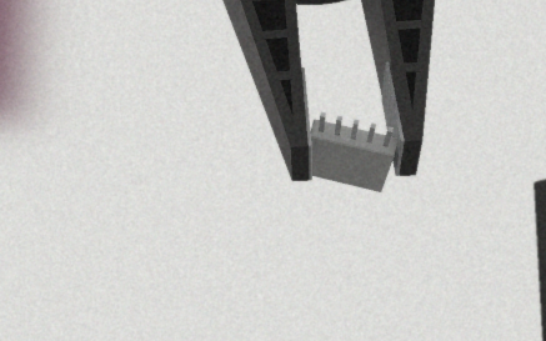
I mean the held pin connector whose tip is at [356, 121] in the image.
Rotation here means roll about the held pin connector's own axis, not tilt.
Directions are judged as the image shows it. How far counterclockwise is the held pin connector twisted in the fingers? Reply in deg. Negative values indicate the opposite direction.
-17
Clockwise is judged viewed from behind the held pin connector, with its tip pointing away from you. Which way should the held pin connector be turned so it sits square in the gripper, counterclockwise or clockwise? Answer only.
Clockwise
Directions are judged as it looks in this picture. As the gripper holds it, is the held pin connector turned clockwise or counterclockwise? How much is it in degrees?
Clockwise, 17 degrees
